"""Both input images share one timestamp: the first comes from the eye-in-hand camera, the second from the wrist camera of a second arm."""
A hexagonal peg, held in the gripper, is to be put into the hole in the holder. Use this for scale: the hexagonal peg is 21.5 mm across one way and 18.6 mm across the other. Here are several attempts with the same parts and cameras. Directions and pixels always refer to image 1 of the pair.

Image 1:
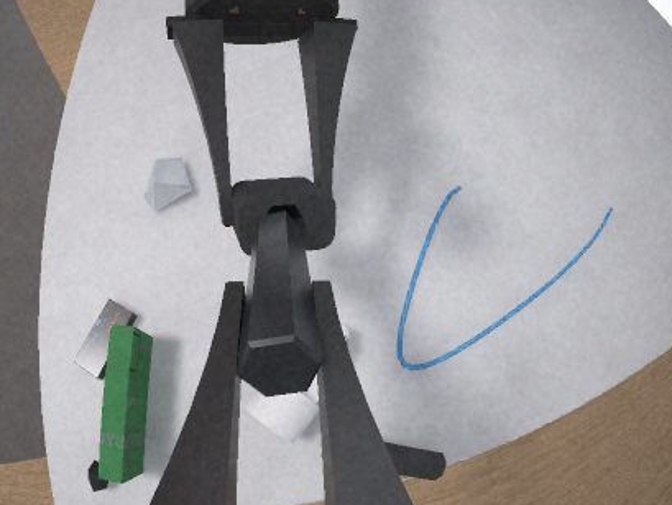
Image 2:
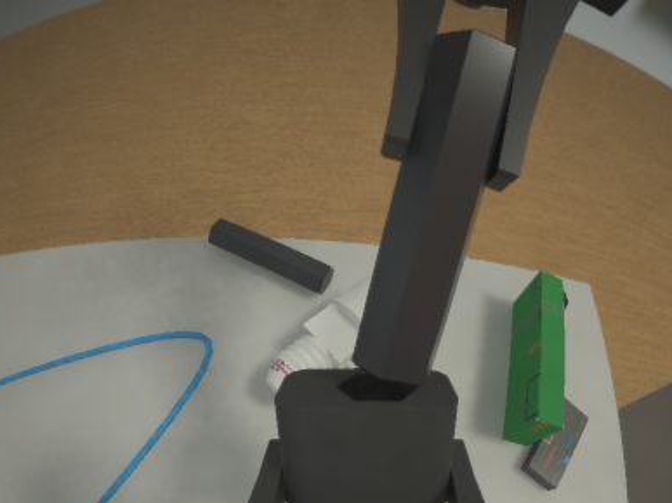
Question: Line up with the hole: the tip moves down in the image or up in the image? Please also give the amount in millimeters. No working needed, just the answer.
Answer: up, 1.5 mm

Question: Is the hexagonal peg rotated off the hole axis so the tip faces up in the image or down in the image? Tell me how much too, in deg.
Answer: 0 degrees
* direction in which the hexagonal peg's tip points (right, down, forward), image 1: [0.00, -0.41, 0.91]

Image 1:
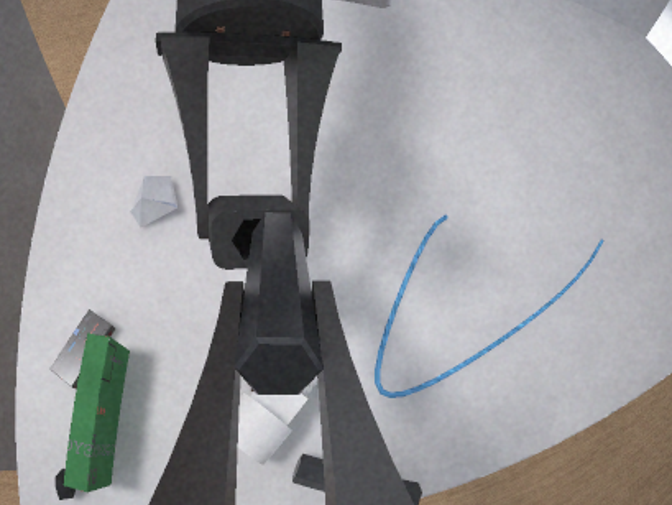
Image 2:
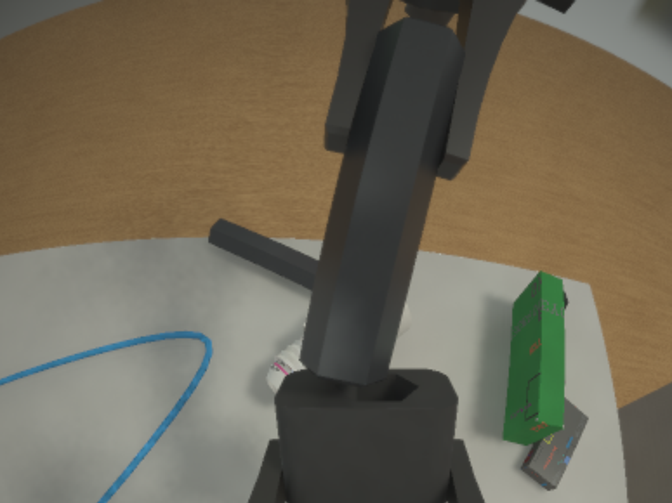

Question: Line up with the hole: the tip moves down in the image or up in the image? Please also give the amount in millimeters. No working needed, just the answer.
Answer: down, 4.4 mm

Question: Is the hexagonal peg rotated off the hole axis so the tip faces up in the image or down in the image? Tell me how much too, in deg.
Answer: up, 5 degrees
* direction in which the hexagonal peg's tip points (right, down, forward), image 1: [0.00, -0.41, 0.91]

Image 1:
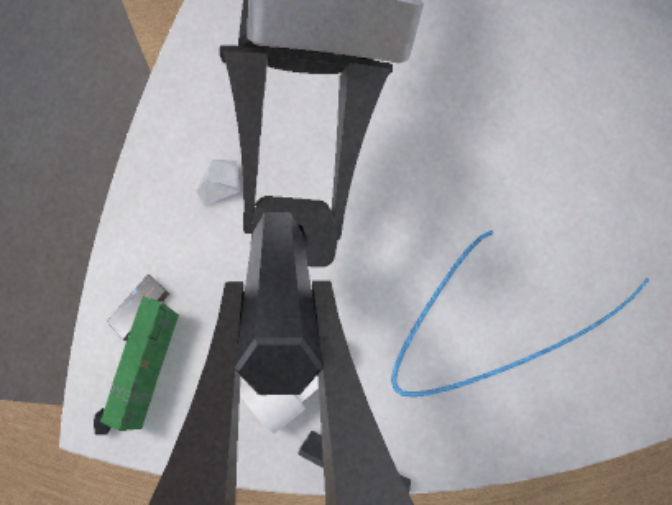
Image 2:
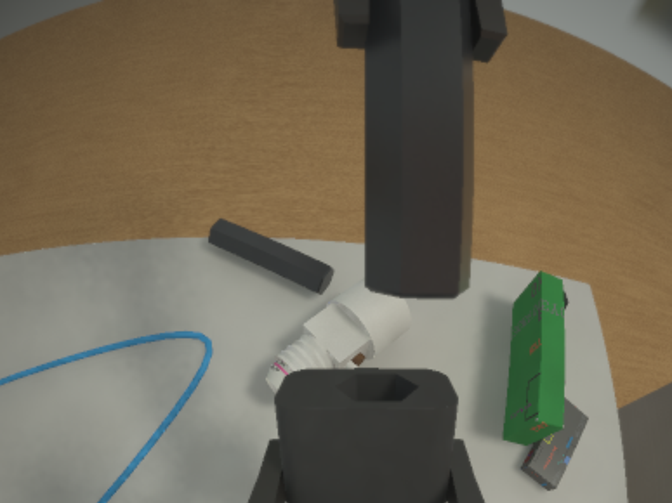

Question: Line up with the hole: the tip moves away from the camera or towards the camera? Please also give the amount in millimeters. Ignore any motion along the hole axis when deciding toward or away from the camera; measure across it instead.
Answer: away, 16.2 mm

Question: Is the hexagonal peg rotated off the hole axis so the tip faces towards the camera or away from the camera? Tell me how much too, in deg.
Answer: 0 degrees
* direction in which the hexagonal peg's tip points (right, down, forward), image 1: [0.00, -0.41, 0.91]
